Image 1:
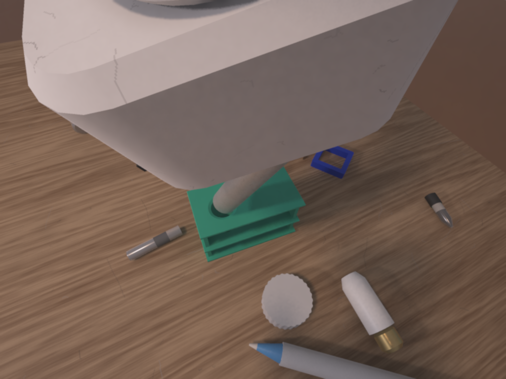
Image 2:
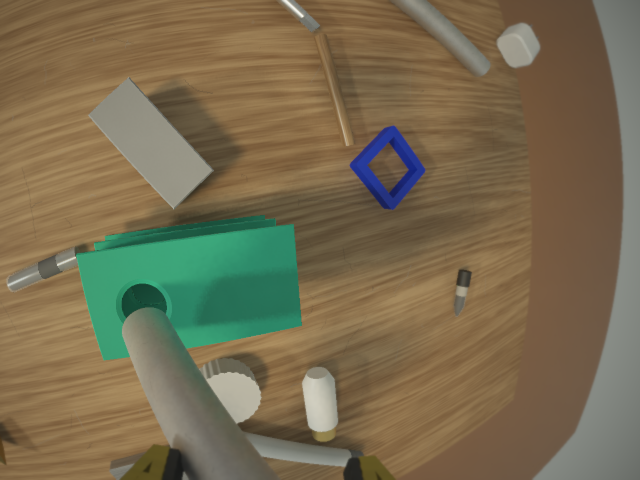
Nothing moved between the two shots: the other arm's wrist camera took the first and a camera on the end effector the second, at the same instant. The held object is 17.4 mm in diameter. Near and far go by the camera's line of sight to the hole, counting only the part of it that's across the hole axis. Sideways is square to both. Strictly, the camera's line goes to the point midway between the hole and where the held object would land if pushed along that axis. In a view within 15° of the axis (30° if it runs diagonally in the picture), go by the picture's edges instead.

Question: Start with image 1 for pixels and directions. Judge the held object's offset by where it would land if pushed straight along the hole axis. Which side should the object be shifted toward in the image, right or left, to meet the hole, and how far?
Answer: Left, 2 mm
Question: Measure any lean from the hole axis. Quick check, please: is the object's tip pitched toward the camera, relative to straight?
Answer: No
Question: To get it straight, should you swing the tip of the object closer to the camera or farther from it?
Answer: closer
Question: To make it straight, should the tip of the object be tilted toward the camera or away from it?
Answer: The tip should be tilted 14° toward the camera.
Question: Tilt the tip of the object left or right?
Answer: Right
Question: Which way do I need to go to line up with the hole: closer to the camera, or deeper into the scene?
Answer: Deeper into the scene.
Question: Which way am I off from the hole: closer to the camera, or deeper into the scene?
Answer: Closer to the camera.
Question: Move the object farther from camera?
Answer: Yes
